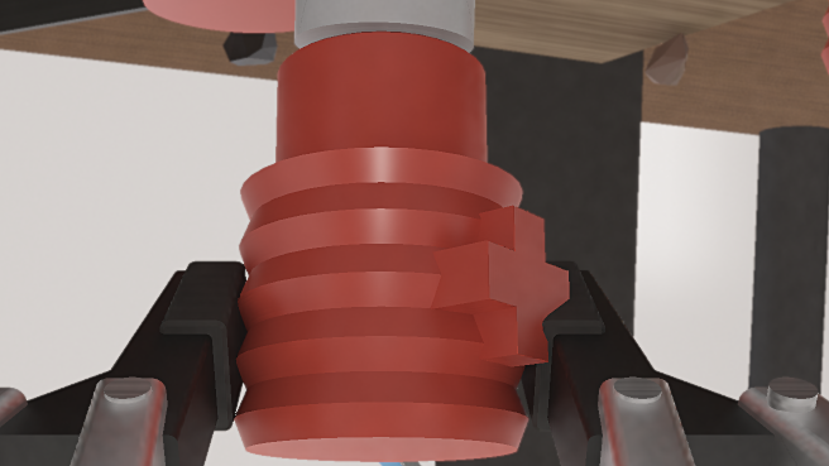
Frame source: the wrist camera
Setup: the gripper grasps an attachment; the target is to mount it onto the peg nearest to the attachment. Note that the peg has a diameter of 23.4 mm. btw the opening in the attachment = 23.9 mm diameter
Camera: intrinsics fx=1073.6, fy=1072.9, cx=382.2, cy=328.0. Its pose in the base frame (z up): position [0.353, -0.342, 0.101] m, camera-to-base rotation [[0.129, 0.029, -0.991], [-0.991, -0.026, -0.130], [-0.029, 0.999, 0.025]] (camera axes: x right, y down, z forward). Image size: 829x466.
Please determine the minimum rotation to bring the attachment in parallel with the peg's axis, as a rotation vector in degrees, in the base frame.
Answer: [0, -13, 0]
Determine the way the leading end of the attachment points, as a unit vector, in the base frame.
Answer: [-0.23, 0.00, -0.97]
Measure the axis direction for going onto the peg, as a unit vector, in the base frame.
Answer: [0.00, 0.00, -1.00]
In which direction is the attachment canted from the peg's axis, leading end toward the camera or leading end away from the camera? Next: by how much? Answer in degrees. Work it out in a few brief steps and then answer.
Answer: If it were straight, the attachment would be seen about 78° from end-on
It's seen about 65° from end-on
Its rear end leans 78 - 65 = 13° toward the camera, so its leading end points away from the camera
=> Away, 13°
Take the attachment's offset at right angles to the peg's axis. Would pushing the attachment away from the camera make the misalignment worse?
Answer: Yes
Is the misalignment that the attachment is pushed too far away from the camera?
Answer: Yes
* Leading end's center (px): [381, 79]
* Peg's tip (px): [383, 45]
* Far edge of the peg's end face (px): [383, 65]
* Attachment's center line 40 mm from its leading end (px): [381, 376]
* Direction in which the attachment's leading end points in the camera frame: [0.00, -0.98, 0.20]
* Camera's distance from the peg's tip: 14.5 cm
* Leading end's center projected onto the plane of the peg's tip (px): [382, 49]
